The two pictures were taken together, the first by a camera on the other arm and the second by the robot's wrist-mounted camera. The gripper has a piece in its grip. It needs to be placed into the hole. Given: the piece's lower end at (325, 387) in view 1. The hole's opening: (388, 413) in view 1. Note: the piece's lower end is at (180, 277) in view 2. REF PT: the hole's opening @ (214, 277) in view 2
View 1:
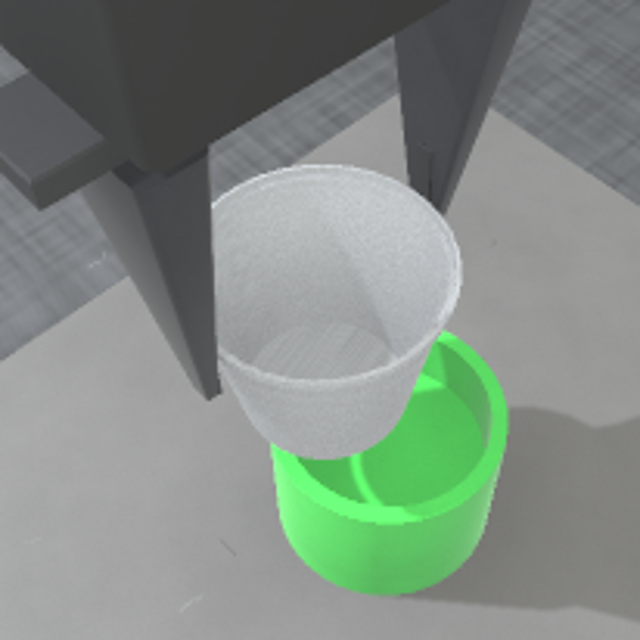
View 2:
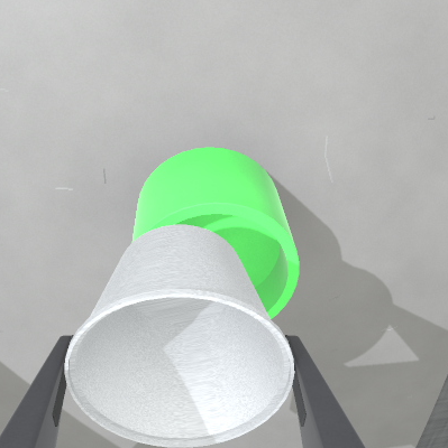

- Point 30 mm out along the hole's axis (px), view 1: (392, 349)
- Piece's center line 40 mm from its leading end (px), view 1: (320, 290)
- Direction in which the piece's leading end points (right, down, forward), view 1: [0.01, 0.56, 0.83]
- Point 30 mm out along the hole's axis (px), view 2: (218, 331)
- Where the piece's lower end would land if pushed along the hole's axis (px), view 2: (180, 254)
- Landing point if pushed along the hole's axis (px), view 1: (326, 415)
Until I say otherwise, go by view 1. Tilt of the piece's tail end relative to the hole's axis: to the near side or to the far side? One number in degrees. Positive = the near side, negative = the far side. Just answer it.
0
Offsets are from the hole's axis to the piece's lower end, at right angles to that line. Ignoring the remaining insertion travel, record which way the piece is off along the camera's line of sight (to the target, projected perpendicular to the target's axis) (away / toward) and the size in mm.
Toward, 0.9 mm
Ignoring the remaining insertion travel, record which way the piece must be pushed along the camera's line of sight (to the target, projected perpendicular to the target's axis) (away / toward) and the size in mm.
Away, 0.9 mm
